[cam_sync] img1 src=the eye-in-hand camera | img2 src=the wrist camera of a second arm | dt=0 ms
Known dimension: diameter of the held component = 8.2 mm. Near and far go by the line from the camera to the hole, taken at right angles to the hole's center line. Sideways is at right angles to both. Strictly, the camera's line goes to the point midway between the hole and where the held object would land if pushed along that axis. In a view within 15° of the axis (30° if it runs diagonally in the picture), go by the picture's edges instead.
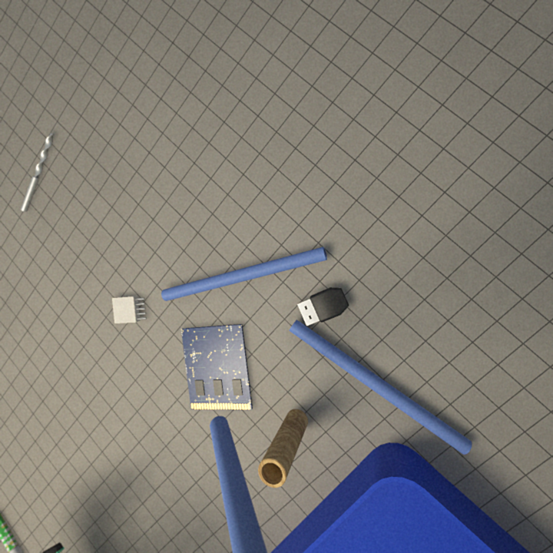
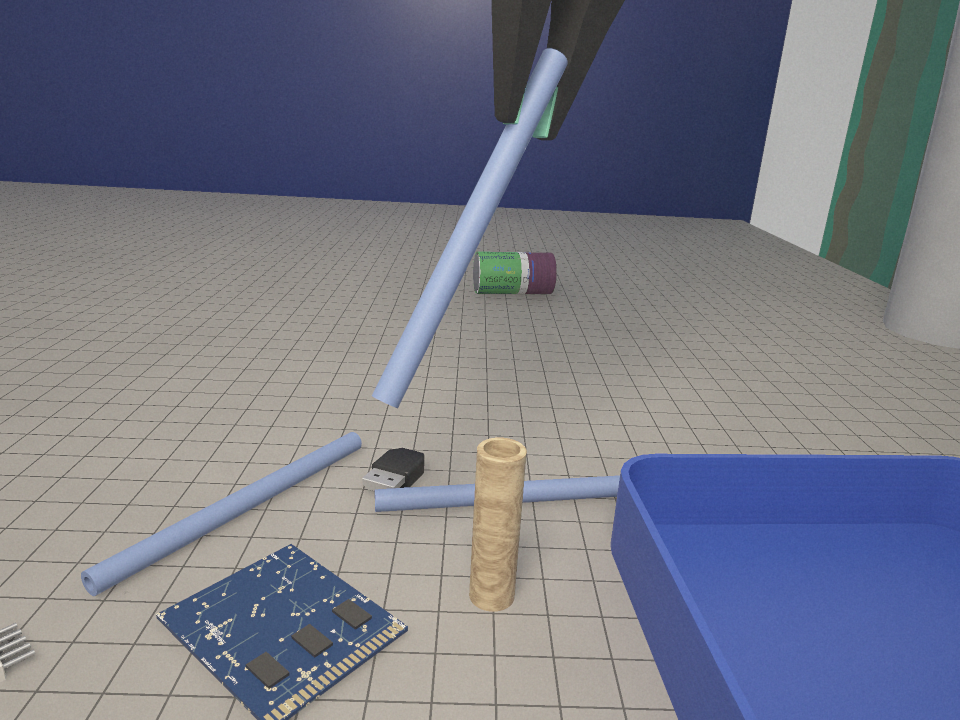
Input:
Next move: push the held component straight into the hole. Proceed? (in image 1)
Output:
No. Tilt the held component's back end 27° left and 21° to the far side, pivoting on its tip. Shift the held component 33 mm right and 11 mm to the far side. Then guide it straight in.
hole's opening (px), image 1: [271, 473]
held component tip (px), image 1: [218, 424]
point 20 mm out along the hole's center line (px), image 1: [257, 505]
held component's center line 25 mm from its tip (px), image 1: [226, 455]
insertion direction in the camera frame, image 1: [0.28, -0.04, 0.96]
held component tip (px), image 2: [384, 402]
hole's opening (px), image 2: [501, 448]
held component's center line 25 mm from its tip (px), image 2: [423, 323]
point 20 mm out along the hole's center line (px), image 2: [506, 384]
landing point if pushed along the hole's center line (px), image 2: [384, 436]
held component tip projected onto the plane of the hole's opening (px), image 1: [229, 413]

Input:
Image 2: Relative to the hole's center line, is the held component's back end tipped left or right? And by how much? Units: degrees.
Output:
24° right

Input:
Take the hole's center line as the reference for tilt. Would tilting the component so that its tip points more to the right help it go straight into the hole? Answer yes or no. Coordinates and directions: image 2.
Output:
yes
